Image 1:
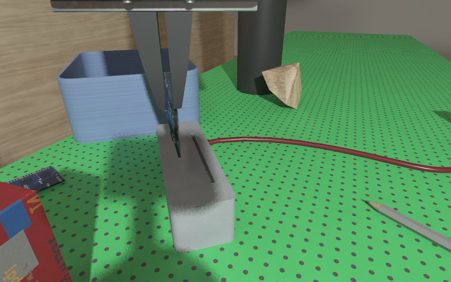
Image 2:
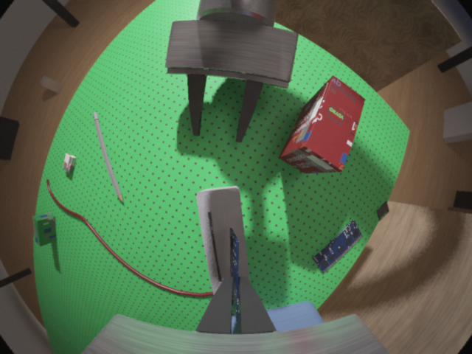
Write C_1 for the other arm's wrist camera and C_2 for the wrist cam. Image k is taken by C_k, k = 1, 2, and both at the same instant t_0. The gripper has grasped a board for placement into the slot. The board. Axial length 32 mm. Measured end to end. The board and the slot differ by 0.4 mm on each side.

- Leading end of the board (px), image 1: [178, 132]
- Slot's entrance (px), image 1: [201, 154]
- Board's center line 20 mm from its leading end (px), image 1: [171, 107]
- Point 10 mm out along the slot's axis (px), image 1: [200, 142]
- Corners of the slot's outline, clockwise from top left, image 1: [191, 134], [193, 133], [214, 181], [210, 181]
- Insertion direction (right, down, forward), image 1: [0.00, 0.89, 0.46]
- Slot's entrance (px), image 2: [214, 250]
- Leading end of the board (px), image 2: [231, 266]
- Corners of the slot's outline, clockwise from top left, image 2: [208, 213], [210, 213], [221, 281], [219, 281]
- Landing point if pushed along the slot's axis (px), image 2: [231, 259]
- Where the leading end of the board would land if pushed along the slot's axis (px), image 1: [179, 149]
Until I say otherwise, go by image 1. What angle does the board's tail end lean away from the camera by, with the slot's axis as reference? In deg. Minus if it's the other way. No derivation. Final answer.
-1
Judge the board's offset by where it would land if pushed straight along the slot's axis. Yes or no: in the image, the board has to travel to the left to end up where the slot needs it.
No
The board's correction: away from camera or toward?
Toward the camera.
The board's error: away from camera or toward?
Away from the camera.
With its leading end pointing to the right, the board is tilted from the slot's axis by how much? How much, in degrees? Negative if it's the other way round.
9
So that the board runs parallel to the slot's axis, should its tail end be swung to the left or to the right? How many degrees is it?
9° right
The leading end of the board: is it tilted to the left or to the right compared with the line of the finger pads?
Right
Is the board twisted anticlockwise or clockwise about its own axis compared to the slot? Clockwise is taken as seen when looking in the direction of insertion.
Clockwise
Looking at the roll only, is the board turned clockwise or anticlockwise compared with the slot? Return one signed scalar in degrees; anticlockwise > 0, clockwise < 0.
-7
